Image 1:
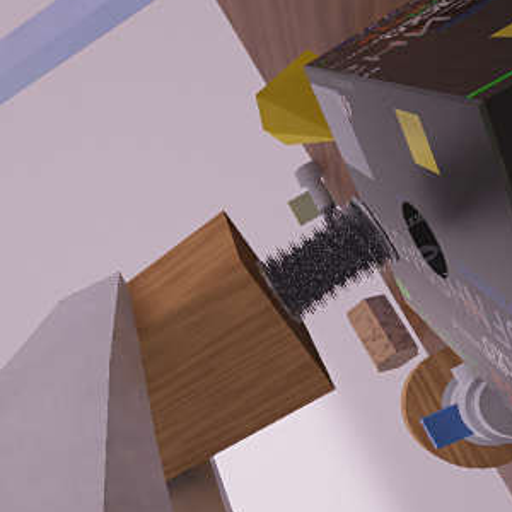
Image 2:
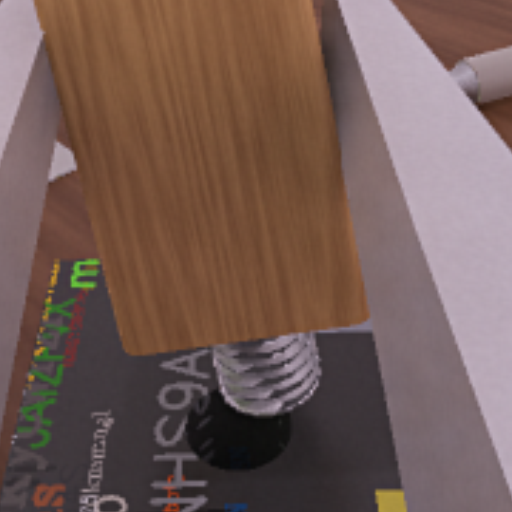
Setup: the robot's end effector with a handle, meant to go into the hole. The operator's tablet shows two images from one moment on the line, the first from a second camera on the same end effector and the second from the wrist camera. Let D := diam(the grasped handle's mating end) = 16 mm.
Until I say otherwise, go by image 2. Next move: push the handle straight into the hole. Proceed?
Not yet. Tilt the handle's rear end 7 degrees right, pivoting on its leading end. Move the handle 5.5 mm left and 2.8 mm towards the camera. Then slide it straight in.
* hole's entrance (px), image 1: [424, 240]
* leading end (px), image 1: [377, 228]
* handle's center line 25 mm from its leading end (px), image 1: [267, 299]
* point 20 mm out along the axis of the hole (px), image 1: [325, 290]
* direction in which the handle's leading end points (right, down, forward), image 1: [0.79, -0.53, -0.31]
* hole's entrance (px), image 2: [238, 425]
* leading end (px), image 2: [270, 379]
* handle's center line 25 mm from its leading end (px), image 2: [241, 247]
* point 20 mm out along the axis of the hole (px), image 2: [230, 324]
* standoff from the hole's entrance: 6.1 mm
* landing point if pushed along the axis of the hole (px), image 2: [272, 409]
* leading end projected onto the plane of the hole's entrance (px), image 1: [408, 212]
